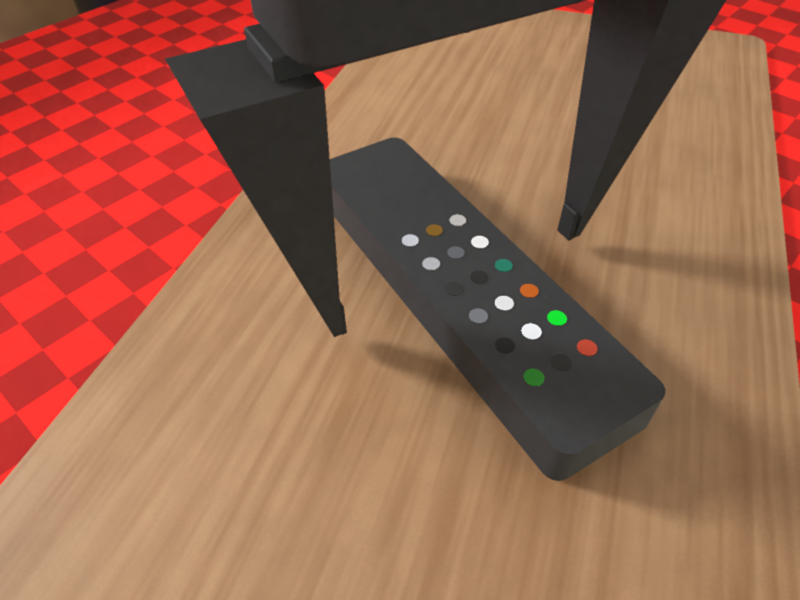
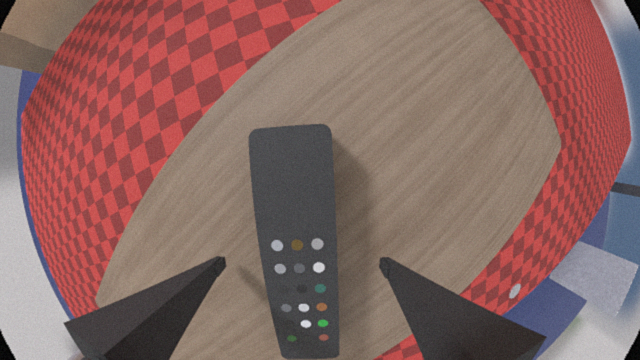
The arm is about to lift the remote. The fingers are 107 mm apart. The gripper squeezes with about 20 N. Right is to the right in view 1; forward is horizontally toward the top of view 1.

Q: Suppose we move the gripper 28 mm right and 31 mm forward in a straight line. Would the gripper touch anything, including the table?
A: Yes
